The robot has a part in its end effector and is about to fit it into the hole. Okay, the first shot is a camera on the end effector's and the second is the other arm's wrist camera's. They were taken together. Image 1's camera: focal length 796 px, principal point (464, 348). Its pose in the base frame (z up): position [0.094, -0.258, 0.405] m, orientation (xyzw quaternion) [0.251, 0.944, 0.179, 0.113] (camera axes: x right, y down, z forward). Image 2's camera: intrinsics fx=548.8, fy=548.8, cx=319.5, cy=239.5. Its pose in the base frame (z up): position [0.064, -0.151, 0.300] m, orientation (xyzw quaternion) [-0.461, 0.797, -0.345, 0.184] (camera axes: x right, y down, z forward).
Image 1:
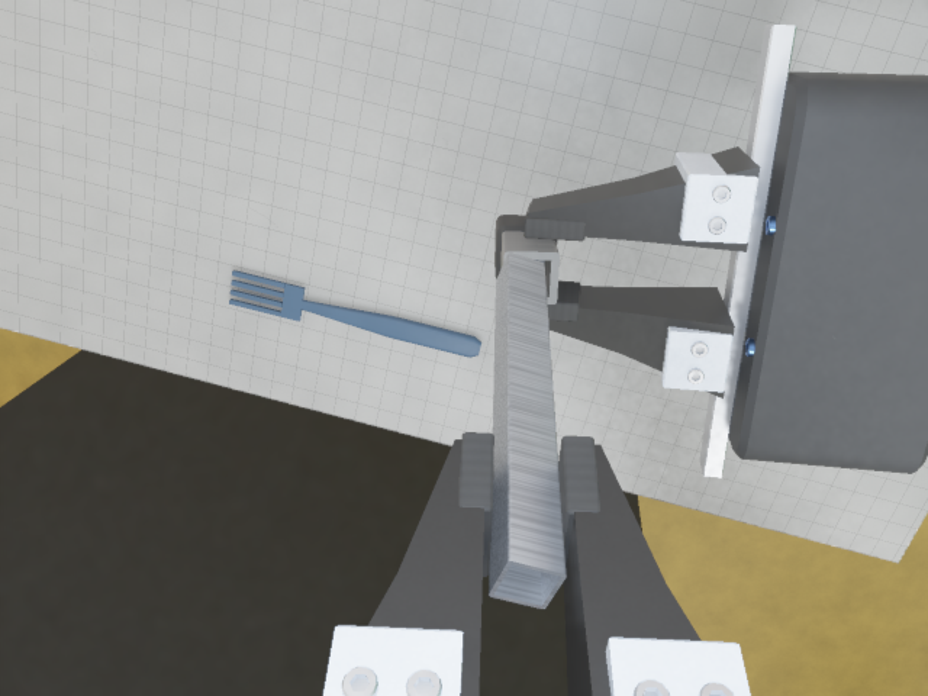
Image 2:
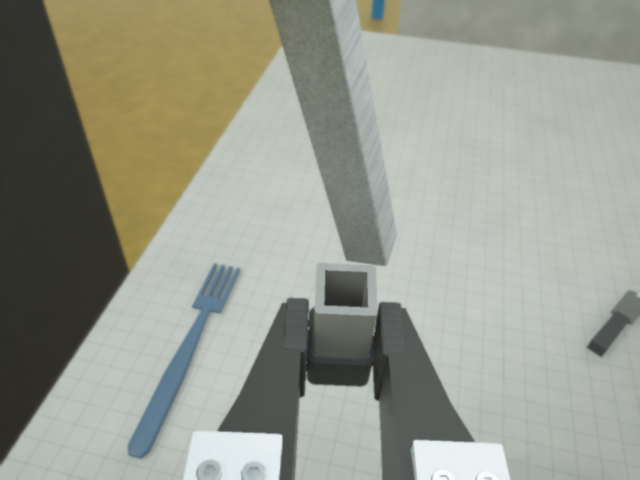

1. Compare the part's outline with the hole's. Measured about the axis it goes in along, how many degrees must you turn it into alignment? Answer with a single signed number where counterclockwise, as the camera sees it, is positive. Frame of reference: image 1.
+18 degrees
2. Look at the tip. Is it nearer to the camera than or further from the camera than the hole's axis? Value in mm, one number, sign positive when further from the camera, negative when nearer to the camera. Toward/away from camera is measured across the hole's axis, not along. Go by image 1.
-5.8
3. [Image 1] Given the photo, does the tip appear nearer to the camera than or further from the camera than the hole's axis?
Nearer
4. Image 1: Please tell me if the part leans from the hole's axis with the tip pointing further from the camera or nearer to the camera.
Nearer
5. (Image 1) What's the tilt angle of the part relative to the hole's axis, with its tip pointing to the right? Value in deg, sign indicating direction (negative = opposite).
5
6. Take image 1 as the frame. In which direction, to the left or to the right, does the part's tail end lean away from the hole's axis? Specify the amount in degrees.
Left, 5°
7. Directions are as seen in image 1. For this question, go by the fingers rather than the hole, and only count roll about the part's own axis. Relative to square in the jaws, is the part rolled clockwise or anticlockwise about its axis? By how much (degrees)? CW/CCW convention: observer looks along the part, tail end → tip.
Clockwise, 18°
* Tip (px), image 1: (520, 273)
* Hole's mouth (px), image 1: (530, 278)
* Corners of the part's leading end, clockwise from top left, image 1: (508, 251), (545, 263), (531, 294), (495, 283)
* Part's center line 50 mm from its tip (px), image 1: (523, 403)
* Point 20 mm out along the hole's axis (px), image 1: (535, 303)
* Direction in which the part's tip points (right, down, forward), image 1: [0.04, -0.61, 0.79]
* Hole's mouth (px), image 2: (346, 288)
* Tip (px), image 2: (371, 246)
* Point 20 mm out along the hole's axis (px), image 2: (352, 235)
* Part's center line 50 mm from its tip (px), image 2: (326, 53)
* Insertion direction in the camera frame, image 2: [-0.03, 0.64, 0.77]
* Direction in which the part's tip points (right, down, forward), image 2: [0.22, 0.65, 0.73]
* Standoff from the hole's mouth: 11.8 mm
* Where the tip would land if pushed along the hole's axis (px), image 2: (366, 276)
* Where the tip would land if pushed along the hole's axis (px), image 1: (517, 260)
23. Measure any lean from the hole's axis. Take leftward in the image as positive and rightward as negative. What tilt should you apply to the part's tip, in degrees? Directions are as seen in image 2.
15°
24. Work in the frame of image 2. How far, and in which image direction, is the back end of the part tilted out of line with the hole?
15° to the left
